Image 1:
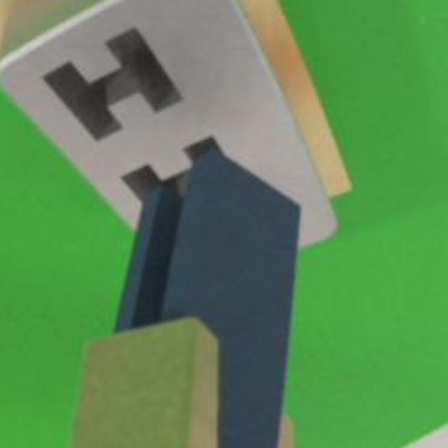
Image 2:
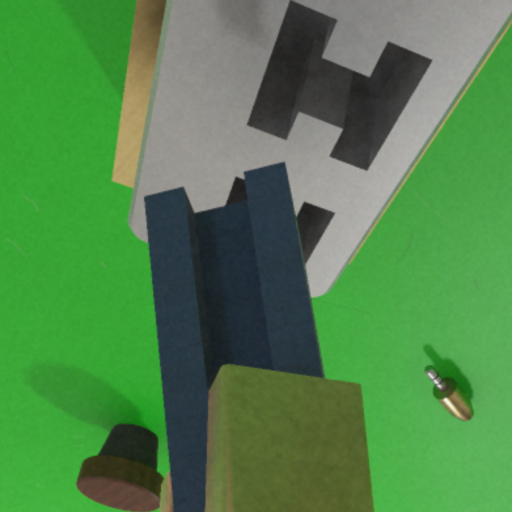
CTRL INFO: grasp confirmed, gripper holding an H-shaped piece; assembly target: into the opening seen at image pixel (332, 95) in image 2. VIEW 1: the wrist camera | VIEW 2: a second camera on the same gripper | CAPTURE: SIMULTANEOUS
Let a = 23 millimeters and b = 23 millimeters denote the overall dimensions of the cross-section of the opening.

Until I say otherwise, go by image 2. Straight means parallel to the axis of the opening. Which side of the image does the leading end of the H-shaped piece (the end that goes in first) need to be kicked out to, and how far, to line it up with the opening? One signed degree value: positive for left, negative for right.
-18.0°
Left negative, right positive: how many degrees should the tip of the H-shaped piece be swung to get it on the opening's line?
18.0°
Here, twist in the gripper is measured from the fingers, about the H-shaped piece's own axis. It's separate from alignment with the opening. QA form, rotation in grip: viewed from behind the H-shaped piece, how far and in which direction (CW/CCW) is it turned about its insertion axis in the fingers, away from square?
27.2° CCW
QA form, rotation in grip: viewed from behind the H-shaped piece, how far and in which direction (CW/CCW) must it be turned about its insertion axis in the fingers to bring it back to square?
27.2° CW
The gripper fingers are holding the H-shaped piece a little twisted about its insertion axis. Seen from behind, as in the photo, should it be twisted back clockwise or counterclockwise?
Clockwise
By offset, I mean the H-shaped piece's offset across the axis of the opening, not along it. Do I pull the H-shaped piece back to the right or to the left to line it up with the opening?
right
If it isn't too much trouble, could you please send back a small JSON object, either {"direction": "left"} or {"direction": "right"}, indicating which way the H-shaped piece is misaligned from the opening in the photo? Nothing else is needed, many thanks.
{"direction": "left"}
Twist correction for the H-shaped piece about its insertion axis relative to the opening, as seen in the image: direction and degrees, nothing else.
clockwise 27.1°
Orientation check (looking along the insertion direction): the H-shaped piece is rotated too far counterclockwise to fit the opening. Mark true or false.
True
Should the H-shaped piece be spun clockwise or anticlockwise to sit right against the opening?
clockwise
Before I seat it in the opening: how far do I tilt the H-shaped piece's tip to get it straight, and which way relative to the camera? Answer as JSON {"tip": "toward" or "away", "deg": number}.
{"tip": "away", "deg": 3.0}
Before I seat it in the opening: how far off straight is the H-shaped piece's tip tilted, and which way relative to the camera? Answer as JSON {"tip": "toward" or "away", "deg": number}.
{"tip": "toward", "deg": 3.0}
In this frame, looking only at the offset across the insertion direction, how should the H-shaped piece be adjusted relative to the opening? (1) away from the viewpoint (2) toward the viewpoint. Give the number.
2
